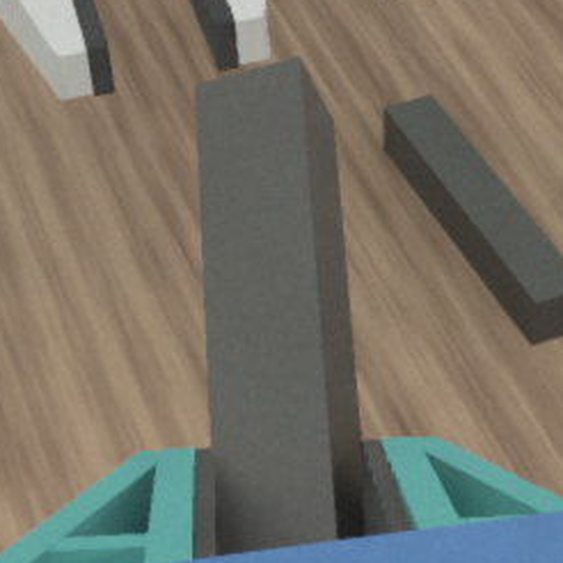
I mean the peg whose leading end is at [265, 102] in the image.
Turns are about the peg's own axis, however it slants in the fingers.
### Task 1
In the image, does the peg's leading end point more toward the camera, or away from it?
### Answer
away
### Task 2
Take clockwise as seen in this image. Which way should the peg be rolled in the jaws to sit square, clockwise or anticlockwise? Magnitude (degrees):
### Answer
clockwise, 19°
